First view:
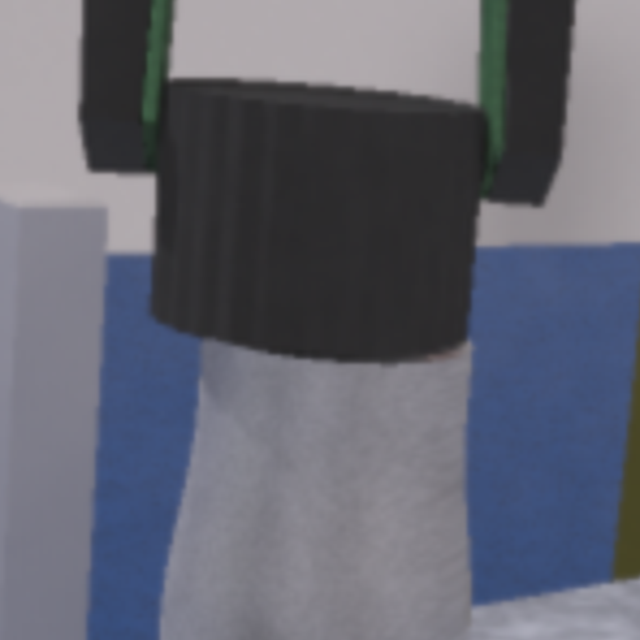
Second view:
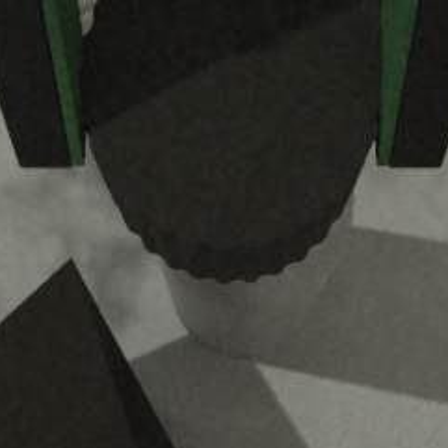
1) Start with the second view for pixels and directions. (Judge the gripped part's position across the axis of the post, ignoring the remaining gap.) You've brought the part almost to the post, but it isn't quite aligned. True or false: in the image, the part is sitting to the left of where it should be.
True
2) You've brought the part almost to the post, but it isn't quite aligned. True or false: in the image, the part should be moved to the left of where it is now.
False
